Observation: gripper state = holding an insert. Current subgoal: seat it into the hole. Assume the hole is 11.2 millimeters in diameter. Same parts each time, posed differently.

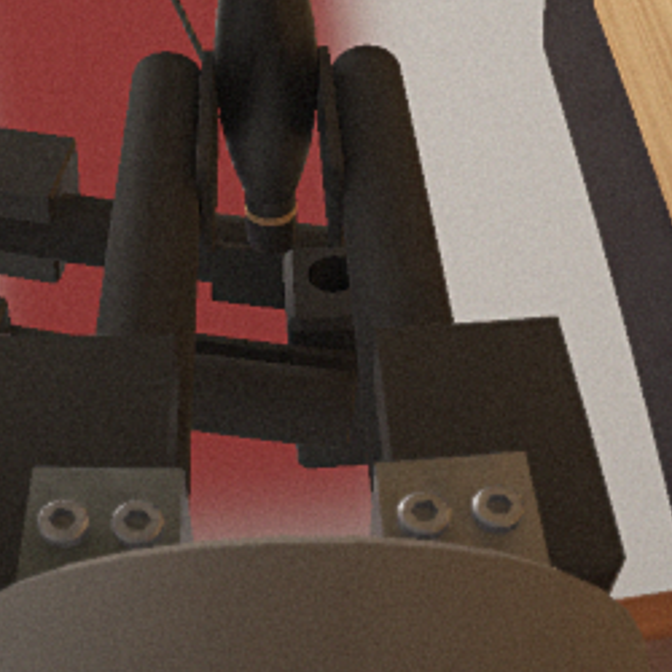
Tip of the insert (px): (271, 238)
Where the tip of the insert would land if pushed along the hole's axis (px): (275, 284)

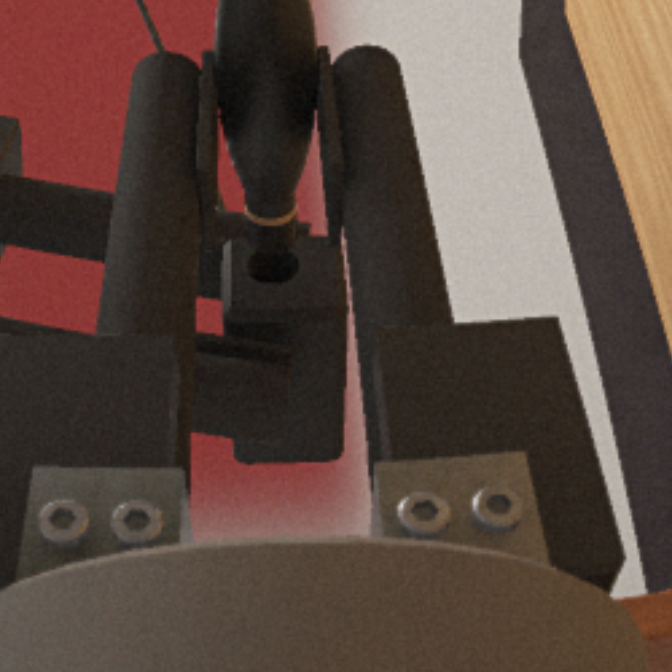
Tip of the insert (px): (271, 238)
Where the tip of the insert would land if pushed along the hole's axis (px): (272, 265)

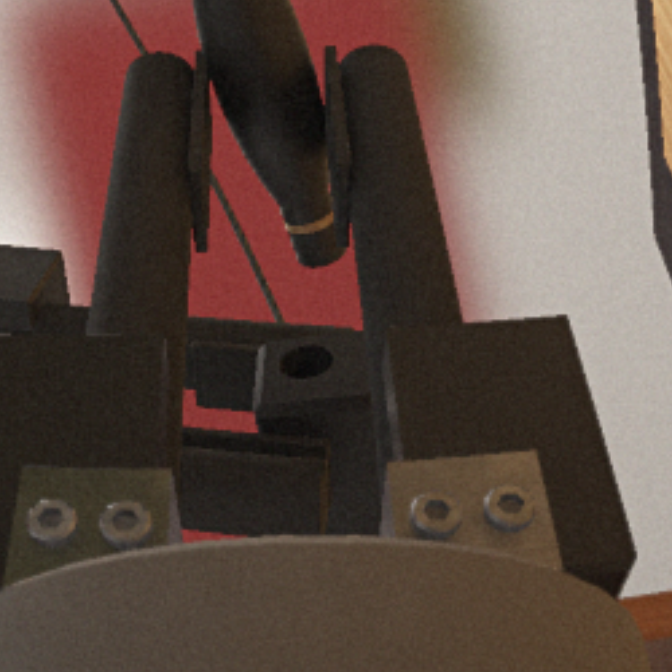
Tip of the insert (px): (322, 254)
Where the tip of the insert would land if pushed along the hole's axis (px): (337, 344)

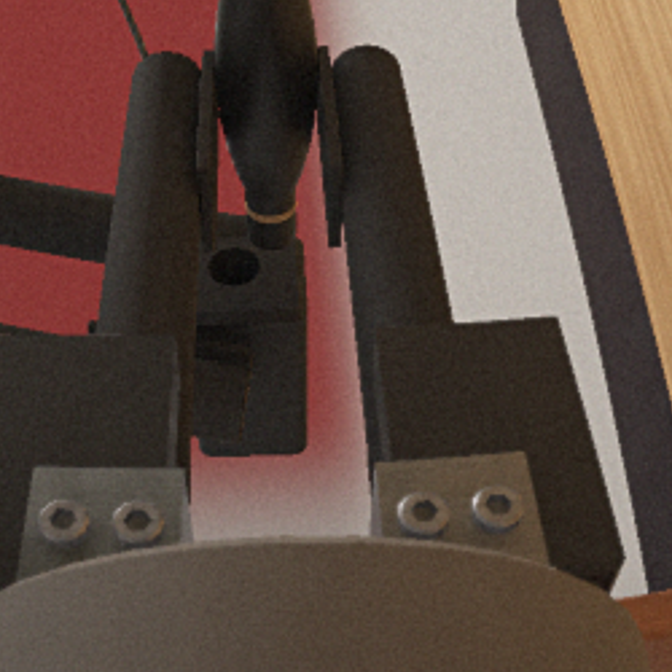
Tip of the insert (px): (271, 233)
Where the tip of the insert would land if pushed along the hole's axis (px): (272, 265)

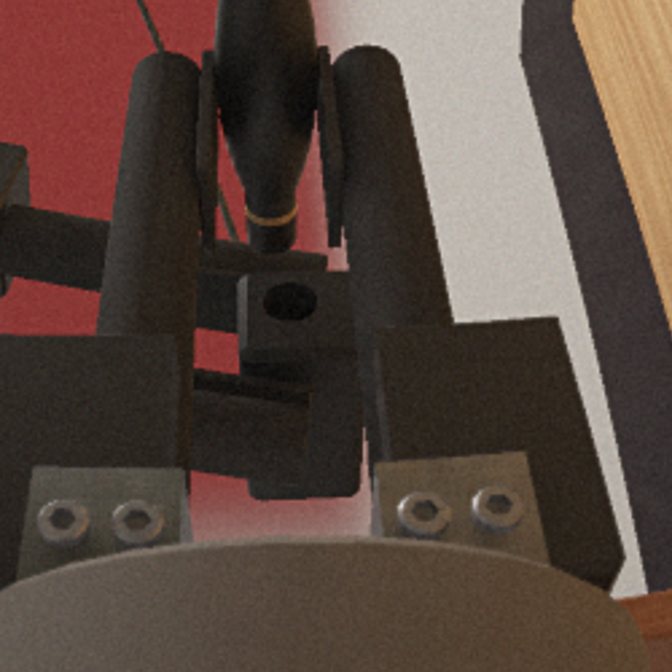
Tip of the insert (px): (271, 238)
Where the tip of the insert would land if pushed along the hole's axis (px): (272, 269)
